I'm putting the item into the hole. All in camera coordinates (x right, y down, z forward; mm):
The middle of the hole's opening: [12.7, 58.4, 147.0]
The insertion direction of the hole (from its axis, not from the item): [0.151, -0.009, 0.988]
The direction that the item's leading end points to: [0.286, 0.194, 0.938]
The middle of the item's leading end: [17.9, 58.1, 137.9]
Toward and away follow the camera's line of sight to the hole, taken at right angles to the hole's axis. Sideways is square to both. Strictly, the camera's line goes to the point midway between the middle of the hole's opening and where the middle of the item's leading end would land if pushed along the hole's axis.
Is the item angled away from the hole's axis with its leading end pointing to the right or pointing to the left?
Right
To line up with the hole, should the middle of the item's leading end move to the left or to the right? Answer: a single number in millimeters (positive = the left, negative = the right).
6.5
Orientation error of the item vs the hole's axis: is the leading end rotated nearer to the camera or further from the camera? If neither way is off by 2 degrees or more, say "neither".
Further
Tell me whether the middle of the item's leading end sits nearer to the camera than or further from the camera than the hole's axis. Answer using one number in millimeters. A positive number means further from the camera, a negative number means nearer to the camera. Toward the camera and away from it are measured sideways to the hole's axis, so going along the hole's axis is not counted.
-1.1
